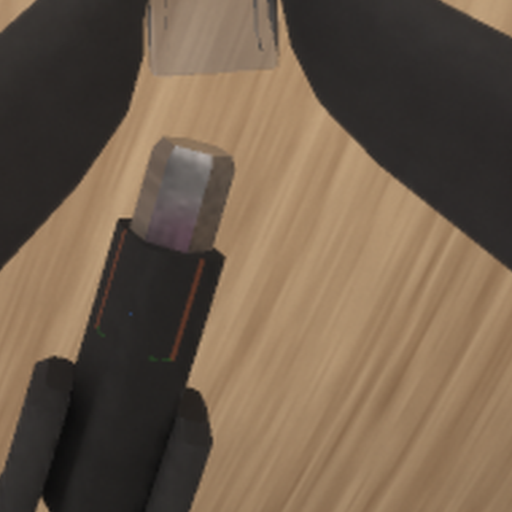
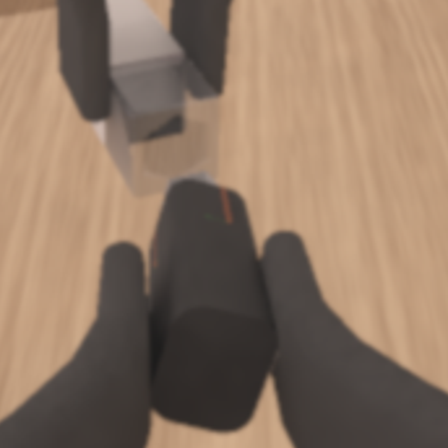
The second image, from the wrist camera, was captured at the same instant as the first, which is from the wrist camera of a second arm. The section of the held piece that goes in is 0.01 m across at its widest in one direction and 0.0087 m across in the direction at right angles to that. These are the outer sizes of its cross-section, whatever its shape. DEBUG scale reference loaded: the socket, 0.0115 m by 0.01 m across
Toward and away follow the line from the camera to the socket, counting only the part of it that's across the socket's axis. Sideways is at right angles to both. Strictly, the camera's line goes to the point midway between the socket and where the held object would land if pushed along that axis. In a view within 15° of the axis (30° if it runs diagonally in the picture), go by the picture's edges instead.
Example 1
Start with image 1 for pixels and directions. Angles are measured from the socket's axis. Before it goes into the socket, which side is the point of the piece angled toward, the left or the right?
It's angled toward the right.

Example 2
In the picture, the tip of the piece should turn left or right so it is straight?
left

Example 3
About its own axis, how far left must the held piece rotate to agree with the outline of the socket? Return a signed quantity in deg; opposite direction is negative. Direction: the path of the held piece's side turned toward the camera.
19

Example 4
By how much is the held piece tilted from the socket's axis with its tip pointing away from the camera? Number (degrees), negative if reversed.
19

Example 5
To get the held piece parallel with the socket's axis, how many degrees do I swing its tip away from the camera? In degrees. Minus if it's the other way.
-19
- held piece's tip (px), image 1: [197, 146]
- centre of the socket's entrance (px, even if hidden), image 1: [212, 45]
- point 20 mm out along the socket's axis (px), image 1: [219, 196]
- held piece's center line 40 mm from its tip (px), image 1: [107, 445]
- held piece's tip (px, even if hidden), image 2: [194, 200]
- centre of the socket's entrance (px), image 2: [176, 149]
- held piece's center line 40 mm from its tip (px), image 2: [208, 328]
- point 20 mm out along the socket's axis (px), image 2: [229, 229]
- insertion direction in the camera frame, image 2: [-0.29, -0.49, 0.82]
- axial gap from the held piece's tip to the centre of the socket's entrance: 12.7 mm
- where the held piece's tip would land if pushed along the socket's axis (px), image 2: [162, 151]
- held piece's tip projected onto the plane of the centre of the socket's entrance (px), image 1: [192, 48]

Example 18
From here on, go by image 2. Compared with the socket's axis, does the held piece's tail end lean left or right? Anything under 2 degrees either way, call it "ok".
left

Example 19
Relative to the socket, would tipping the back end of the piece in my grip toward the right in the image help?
Yes
